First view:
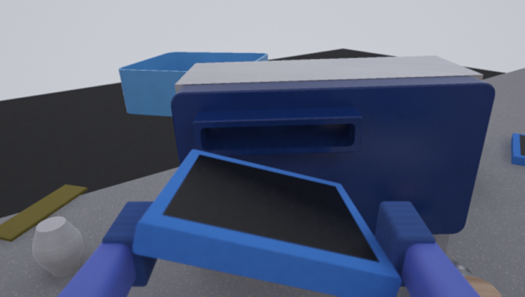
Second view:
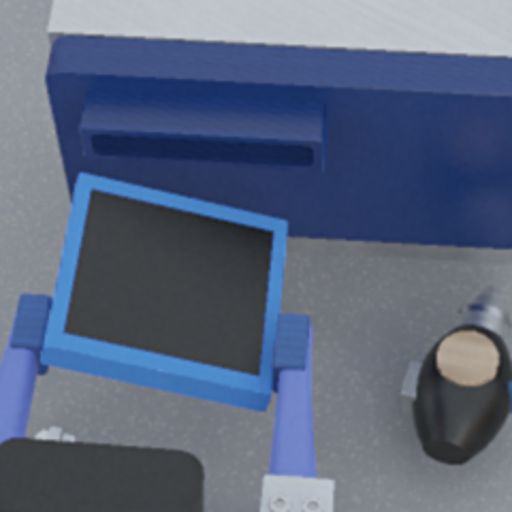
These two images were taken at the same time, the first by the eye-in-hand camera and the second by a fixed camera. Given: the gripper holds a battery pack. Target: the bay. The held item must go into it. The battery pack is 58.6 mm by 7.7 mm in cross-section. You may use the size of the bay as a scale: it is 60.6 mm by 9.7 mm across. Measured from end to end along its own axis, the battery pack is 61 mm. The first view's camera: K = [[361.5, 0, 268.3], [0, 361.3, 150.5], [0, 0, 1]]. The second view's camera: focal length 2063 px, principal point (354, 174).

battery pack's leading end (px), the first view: (265, 176)
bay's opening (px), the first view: (277, 137)
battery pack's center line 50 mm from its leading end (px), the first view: (268, 241)
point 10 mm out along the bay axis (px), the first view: (278, 147)
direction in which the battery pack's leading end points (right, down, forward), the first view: [-0.02, -0.25, 0.97]
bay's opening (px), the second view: (202, 150)
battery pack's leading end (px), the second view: (182, 206)
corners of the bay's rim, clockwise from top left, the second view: (89, 133), (313, 146), (314, 167), (93, 154)
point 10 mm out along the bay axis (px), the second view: (197, 180)
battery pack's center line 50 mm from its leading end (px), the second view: (161, 346)
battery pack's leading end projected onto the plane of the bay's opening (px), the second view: (187, 173)
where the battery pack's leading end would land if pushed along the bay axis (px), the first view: (265, 163)

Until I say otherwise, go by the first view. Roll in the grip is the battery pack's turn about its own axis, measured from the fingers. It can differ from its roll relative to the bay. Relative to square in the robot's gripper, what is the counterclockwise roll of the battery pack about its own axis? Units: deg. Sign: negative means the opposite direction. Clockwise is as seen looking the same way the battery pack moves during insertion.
-14

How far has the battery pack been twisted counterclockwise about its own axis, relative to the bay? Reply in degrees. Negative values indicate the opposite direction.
-16

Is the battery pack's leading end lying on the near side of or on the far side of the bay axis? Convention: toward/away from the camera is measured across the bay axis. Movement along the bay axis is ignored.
far side

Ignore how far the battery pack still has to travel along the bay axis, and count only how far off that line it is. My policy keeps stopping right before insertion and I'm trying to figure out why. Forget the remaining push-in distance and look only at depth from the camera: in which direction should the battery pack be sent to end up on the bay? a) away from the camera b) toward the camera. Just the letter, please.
b

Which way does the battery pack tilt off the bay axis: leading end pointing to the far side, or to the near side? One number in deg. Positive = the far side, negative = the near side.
10

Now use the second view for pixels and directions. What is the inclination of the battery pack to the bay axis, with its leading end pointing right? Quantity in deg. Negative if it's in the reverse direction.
0
